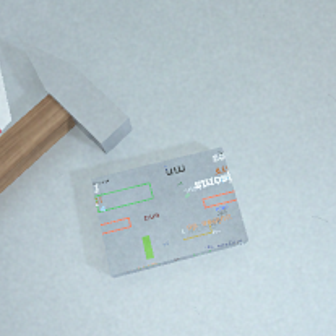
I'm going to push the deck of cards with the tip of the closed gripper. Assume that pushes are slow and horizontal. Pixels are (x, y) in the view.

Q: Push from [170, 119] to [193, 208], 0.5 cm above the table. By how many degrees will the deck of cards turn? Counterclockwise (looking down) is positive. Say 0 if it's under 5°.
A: -28
